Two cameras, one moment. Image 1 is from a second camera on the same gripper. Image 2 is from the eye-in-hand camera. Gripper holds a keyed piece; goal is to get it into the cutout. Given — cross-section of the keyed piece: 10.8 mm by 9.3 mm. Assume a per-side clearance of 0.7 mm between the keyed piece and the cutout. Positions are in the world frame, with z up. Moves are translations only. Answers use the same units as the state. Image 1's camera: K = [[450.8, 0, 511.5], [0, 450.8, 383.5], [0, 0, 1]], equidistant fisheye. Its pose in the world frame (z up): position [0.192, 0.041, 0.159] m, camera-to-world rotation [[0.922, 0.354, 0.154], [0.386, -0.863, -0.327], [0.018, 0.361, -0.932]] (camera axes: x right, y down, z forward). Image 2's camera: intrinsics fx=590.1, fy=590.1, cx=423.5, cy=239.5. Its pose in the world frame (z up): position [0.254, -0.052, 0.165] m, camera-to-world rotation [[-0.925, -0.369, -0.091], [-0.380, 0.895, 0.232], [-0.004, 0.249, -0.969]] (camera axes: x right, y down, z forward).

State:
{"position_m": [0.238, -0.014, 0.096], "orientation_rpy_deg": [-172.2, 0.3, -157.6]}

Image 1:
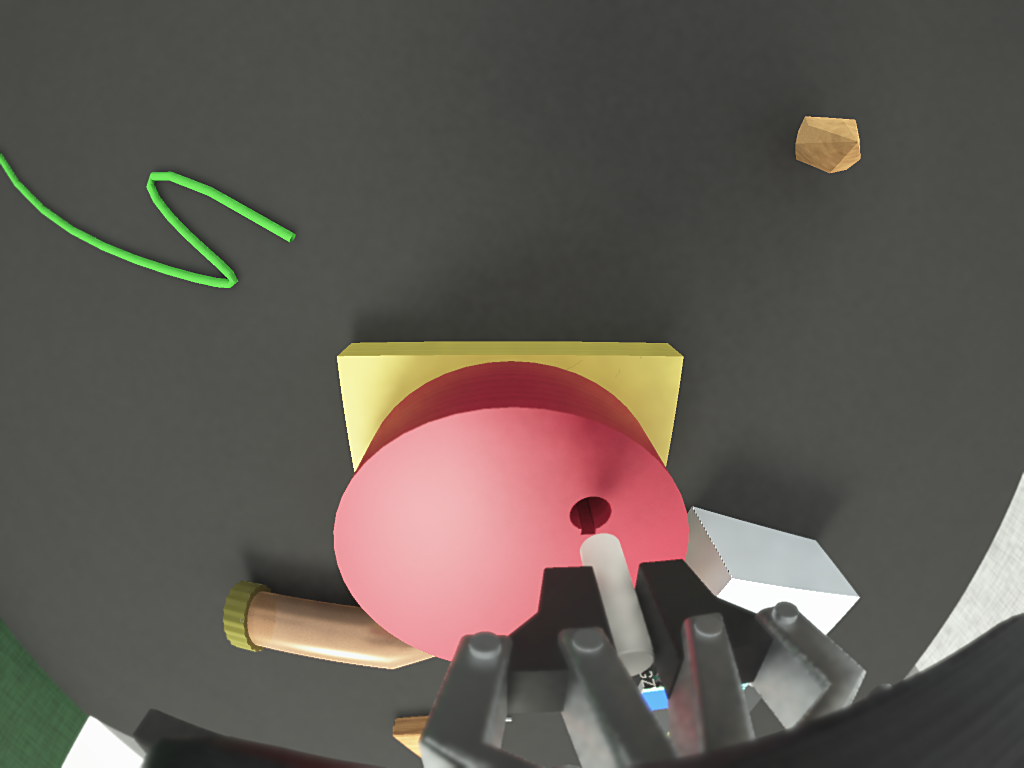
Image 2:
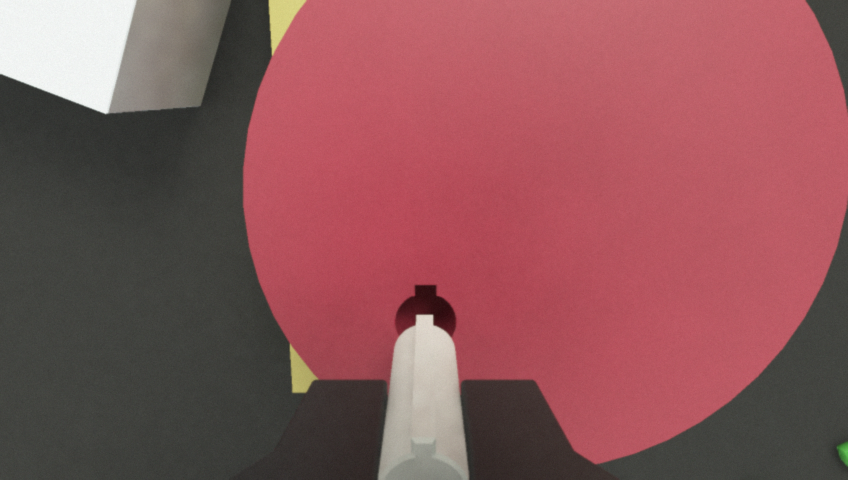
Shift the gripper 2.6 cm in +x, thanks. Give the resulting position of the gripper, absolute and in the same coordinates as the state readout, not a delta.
[0.264, -0.014, 0.096]
